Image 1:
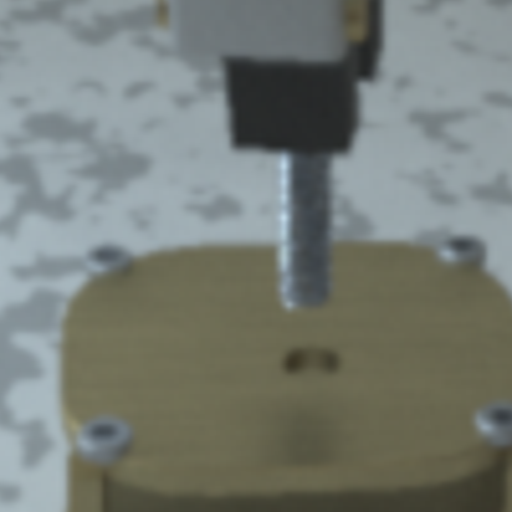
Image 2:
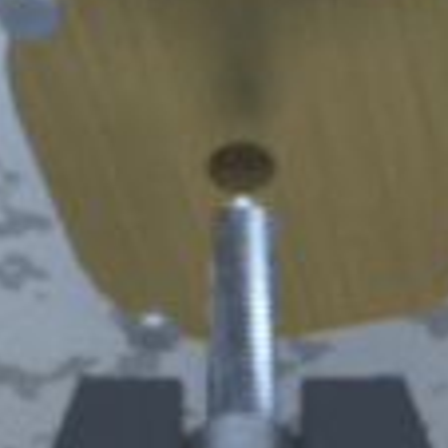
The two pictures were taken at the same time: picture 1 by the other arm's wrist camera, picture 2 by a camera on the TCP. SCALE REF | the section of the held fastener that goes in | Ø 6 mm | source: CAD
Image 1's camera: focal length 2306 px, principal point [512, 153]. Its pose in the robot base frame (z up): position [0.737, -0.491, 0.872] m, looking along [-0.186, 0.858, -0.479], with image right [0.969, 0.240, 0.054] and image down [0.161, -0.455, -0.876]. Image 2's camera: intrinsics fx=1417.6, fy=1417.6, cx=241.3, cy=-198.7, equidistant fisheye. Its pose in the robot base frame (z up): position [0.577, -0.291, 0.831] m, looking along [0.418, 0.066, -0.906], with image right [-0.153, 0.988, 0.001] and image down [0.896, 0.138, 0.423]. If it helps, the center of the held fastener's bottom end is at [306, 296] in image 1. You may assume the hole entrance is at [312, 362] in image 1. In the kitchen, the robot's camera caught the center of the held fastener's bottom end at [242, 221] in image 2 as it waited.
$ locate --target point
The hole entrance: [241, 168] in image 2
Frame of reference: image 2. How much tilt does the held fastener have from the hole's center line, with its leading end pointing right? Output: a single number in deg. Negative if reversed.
0
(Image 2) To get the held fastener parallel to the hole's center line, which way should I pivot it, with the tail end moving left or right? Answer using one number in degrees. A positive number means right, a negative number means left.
0
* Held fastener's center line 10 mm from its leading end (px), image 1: [305, 221]
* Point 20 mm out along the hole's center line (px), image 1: [314, 215]
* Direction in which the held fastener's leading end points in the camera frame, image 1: [-0.04, 0.88, 0.48]
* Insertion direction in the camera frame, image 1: [-0.05, 0.88, 0.48]
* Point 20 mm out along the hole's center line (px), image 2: [241, 308]
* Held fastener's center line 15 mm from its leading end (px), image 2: [242, 333]
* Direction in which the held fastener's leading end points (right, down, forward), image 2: [0.00, -0.41, 0.91]
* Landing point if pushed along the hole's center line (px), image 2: [242, 161]
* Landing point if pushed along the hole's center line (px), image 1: [305, 361]
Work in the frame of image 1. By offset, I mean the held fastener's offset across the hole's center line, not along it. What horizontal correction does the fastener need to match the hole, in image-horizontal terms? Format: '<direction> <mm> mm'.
right 0.8 mm
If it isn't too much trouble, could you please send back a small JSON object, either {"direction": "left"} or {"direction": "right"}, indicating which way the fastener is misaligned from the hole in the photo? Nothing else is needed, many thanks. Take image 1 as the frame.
{"direction": "left"}
